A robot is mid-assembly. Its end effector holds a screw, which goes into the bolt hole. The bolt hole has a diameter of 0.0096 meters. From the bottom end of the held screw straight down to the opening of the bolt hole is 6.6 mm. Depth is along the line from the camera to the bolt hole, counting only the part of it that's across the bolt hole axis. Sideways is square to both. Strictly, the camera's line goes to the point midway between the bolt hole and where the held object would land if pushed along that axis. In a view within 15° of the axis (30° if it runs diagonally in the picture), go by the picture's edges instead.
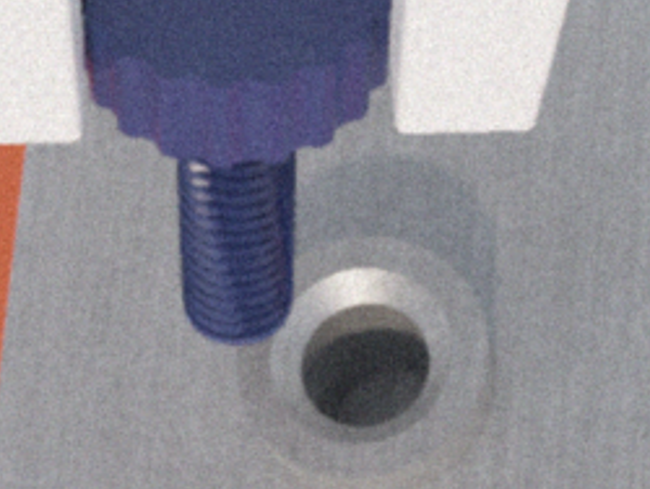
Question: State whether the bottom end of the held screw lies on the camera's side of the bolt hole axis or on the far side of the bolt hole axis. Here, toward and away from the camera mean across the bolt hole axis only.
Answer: far side
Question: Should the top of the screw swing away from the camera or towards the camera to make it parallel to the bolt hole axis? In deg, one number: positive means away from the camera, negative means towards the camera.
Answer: -12
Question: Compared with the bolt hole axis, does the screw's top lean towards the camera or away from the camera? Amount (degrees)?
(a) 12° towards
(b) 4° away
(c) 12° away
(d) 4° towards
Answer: c
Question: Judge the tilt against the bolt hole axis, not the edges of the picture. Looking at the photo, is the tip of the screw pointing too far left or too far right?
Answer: It's pointing too far left.
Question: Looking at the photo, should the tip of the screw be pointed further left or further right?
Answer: It should be pointed further right.
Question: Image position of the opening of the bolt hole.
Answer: [360, 356]
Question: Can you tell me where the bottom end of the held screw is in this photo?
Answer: [237, 304]
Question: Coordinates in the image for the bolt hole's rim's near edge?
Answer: [390, 410]
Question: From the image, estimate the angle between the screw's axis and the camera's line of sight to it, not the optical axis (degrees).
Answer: 40°
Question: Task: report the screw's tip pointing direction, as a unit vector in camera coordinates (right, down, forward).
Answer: [0.02, 0.50, 0.87]
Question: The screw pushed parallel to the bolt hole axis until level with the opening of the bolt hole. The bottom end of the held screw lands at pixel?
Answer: [257, 337]
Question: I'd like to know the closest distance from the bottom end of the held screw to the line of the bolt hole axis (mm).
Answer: 7.9 mm
